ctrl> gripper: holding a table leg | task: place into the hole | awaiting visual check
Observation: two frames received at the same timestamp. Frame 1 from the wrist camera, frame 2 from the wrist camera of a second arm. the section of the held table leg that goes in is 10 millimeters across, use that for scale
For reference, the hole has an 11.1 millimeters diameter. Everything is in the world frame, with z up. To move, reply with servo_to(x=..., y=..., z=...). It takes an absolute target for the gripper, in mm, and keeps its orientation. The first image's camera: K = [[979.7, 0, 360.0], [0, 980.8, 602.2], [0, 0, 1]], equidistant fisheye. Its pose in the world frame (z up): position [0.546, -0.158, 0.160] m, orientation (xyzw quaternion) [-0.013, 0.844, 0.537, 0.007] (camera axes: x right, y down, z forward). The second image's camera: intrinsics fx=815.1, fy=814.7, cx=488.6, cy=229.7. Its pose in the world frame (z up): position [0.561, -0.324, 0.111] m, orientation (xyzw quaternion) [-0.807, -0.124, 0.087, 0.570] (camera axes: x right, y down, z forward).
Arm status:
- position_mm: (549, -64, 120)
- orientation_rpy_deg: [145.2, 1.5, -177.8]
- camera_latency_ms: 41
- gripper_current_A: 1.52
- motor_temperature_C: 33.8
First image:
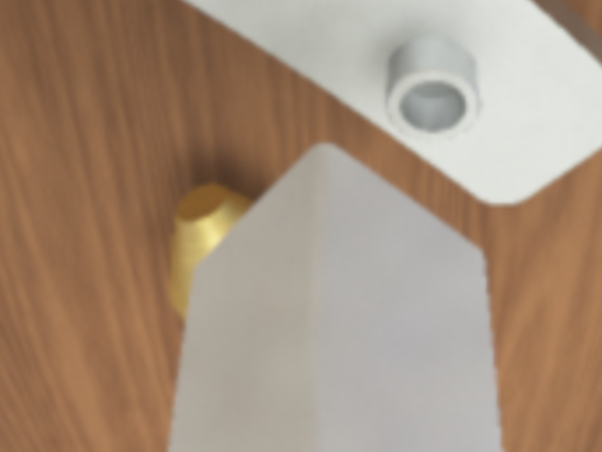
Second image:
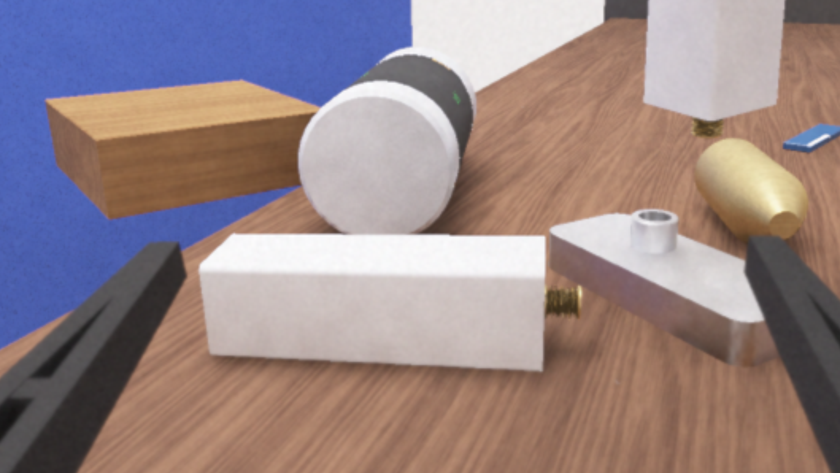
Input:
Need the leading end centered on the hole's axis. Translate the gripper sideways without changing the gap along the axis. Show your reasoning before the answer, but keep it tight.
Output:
Now at (549, -64, 120)
Move by (-14, 0, 0)
x: 549 - 14 = 535
y: -64 + 0 = -64
z: 120 + 0 = 120
Answer: servo_to(x=535, y=-64, z=120)
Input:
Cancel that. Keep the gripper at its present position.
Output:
servo_to(x=549, y=-64, z=120)
